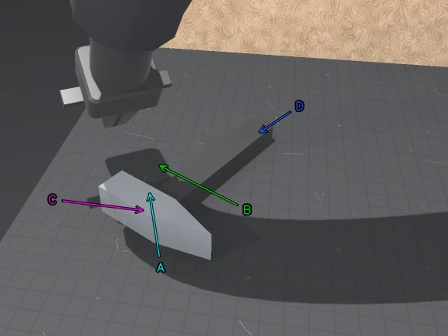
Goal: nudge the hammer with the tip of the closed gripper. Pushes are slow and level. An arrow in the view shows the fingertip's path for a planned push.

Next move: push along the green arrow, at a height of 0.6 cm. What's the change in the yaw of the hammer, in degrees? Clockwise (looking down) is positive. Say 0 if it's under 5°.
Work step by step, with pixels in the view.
The push goes from [237, 205] to [160, 165].
In the view, it goes mostly left.
The center of mass is at [155, 207]. Projected to the push's height, it's at [155, 214].
The push's line passes above the center of mass.
Pushing left, above the center of mass, turns it counterclockwise.
Answer: -50
